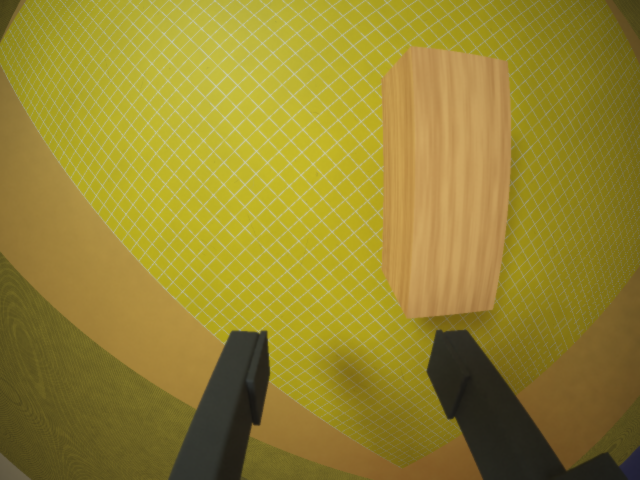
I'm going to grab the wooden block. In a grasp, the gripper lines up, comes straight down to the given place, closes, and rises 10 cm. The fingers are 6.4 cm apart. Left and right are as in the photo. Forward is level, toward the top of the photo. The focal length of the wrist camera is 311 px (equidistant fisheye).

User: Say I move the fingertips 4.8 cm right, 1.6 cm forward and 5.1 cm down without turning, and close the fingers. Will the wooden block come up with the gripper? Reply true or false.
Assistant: true

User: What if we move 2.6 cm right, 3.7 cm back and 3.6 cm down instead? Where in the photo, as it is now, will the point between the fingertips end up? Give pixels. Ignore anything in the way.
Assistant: (389, 366)

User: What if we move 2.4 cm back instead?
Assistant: (349, 398)
